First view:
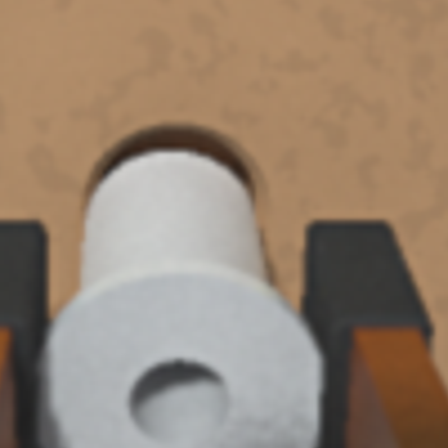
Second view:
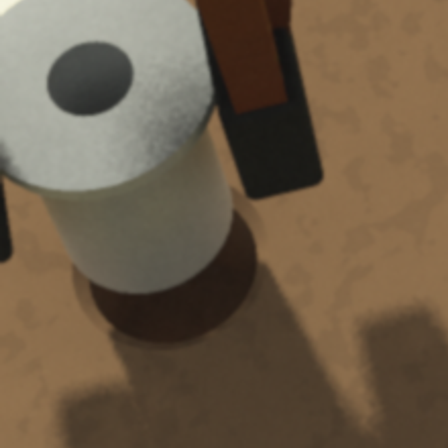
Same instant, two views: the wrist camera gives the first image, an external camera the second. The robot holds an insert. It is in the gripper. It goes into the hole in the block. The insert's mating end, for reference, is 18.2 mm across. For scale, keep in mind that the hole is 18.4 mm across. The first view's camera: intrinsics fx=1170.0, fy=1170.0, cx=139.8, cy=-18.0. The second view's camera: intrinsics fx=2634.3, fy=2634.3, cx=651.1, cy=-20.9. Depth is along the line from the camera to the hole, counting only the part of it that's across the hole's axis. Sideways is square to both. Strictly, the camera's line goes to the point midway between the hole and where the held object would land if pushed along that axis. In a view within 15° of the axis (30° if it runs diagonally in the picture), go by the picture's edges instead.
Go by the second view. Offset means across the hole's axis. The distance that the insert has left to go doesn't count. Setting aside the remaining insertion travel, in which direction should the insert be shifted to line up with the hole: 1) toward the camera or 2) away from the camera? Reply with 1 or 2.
1

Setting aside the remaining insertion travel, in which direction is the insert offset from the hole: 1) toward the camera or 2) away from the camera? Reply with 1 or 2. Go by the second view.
2

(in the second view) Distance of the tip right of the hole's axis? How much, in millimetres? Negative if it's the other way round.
-0.5

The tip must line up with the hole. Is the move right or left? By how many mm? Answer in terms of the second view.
0.5 mm right
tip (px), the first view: (170, 229)
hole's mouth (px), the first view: (176, 209)
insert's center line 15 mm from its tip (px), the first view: (174, 309)
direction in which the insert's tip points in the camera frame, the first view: [0.00, -0.30, 0.95]
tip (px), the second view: (147, 215)
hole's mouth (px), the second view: (170, 259)
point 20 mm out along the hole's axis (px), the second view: (134, 172)
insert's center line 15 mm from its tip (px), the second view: (118, 147)
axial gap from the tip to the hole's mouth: 7.6 mm
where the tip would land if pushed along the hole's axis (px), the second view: (160, 248)
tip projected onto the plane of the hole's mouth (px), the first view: (169, 195)

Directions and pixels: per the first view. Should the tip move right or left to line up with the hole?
right

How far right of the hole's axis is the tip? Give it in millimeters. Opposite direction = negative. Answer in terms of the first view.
-0.7

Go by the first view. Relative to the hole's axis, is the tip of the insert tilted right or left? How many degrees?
0 degrees
